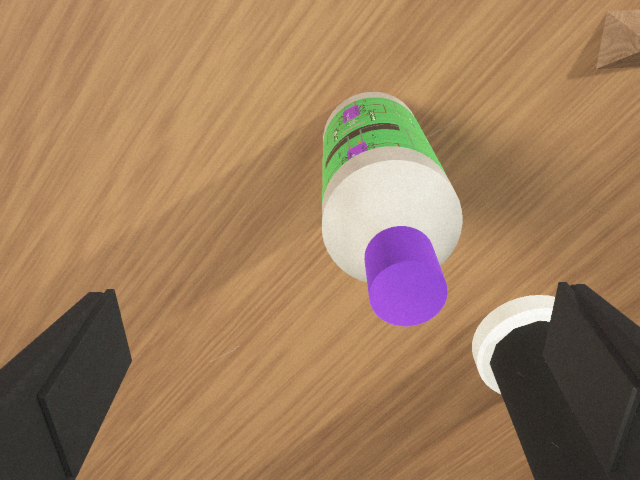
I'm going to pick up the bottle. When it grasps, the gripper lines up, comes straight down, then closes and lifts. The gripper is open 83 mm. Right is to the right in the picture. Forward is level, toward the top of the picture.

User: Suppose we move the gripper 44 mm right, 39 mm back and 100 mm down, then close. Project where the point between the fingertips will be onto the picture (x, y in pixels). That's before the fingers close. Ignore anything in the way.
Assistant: (441, 248)

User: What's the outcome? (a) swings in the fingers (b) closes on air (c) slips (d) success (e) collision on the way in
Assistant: d

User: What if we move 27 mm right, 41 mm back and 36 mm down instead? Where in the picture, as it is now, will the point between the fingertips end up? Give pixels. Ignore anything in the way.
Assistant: (422, 361)

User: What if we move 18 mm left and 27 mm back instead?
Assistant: (250, 421)

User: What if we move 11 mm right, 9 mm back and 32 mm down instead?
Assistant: (377, 274)

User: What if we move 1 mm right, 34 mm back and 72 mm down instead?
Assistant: (334, 274)

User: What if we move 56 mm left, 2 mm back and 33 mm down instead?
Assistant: (111, 247)

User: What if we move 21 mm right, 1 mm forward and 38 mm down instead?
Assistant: (414, 229)

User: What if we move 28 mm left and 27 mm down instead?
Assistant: (216, 253)
